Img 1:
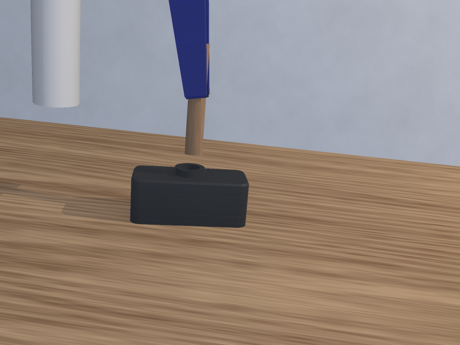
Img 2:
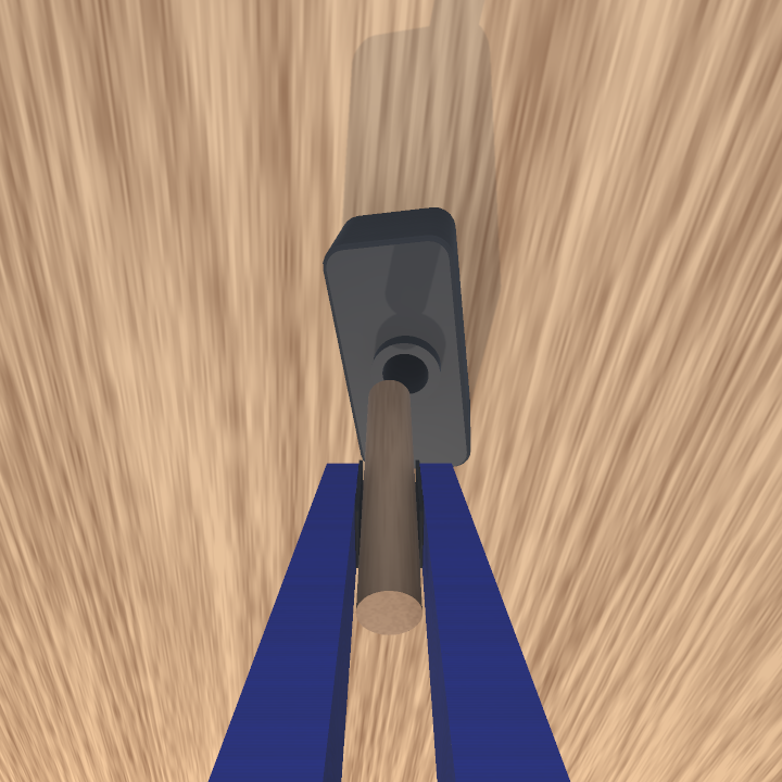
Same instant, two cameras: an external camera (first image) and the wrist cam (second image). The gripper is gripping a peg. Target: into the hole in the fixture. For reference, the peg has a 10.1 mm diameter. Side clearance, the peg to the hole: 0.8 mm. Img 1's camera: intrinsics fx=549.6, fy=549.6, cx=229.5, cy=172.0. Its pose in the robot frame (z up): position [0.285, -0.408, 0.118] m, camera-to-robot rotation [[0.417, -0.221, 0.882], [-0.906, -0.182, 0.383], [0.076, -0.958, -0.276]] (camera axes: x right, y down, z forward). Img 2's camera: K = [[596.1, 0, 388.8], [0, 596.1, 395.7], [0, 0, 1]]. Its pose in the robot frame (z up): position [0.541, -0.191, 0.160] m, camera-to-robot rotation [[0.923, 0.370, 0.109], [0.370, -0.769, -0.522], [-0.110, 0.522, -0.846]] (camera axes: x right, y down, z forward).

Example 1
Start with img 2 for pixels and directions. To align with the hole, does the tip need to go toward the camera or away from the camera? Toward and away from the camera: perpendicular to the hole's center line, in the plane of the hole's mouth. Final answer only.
Toward
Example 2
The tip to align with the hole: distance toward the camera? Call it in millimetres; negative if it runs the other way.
2.3
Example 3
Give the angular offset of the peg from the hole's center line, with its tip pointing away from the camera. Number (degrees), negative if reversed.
1
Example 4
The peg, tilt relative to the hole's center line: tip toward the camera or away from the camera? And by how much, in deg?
Away, 1°
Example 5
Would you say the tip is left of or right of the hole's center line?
Left
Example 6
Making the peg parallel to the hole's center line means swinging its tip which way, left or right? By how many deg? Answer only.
Right, 6°
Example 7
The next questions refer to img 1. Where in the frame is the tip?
(193, 154)
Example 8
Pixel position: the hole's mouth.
(189, 167)
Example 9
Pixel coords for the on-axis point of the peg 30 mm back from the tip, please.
(196, 101)
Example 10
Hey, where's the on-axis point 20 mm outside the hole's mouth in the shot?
(191, 133)
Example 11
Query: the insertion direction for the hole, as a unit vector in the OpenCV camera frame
[-0.08, 0.96, 0.28]
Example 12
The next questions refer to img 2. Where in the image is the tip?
(389, 398)
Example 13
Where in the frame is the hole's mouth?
(405, 374)
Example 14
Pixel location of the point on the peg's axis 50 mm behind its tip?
(389, 552)
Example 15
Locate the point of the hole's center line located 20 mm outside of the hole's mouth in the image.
(397, 418)
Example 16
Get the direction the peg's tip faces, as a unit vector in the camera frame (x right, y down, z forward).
[0.00, -0.52, 0.85]
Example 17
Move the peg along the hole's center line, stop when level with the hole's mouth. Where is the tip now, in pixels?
(393, 380)
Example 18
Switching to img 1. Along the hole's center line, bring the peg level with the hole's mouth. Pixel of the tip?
(192, 168)
